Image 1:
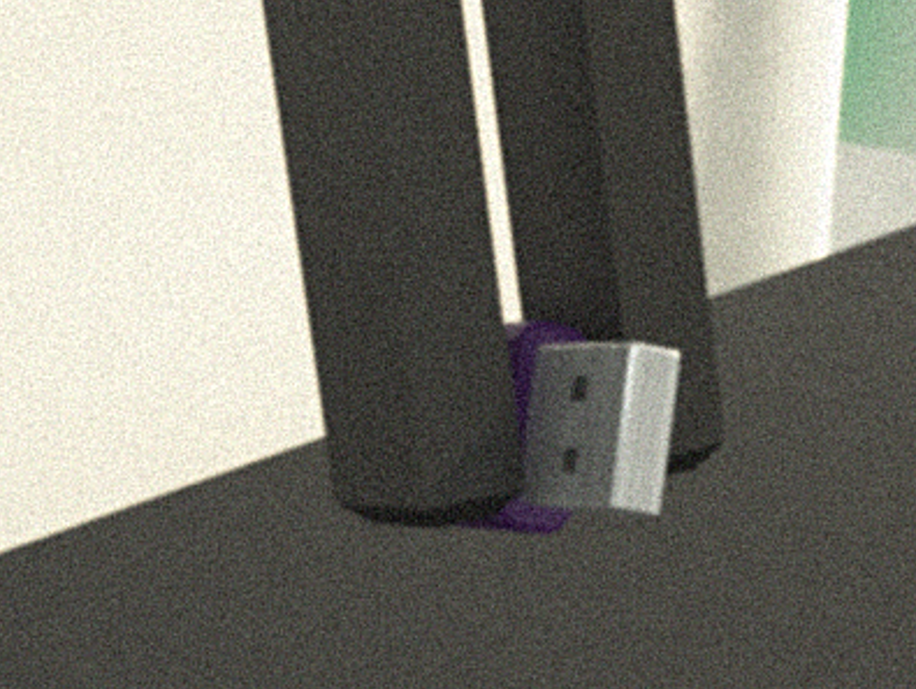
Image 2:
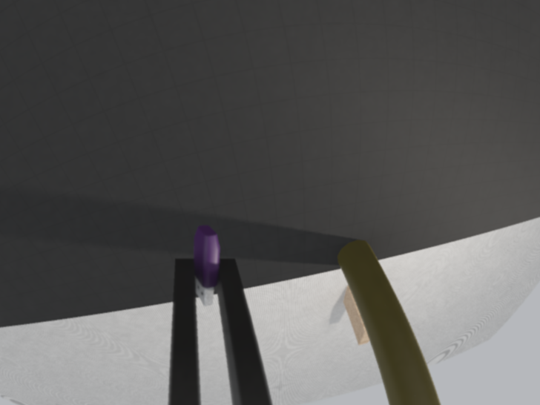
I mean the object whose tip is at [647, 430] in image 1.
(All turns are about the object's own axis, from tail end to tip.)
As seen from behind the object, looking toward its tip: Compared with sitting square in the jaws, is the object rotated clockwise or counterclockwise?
counterclockwise
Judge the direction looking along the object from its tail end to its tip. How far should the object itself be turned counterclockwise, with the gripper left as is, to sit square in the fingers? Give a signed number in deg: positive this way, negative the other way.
-18.4
